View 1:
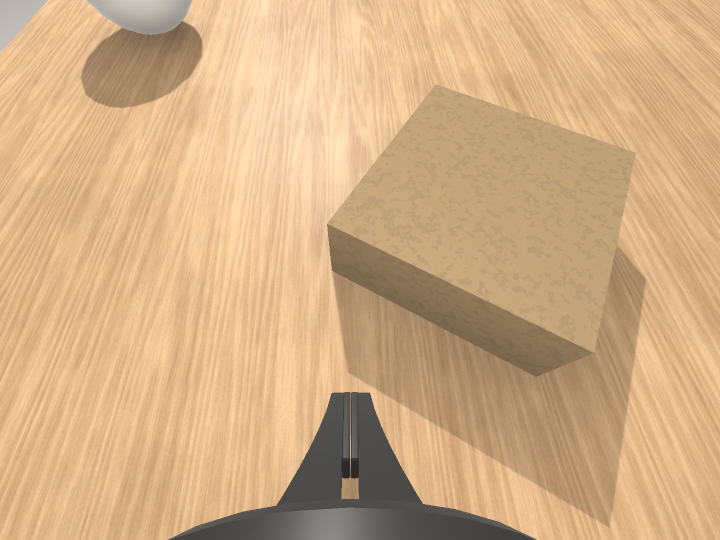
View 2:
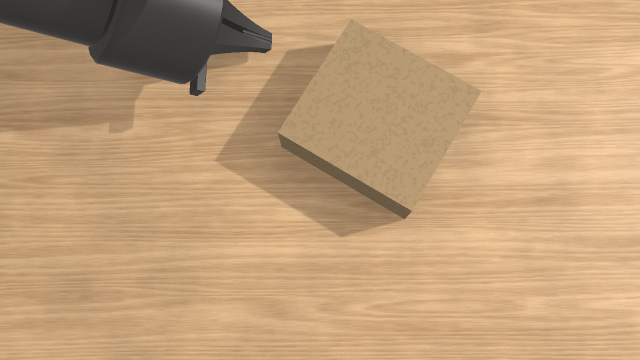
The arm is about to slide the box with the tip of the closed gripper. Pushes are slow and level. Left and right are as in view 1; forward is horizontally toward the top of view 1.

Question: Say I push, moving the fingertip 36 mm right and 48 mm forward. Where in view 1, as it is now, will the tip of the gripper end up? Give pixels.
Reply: [446, 268]

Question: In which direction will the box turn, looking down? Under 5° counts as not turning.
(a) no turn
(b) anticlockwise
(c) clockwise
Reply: a
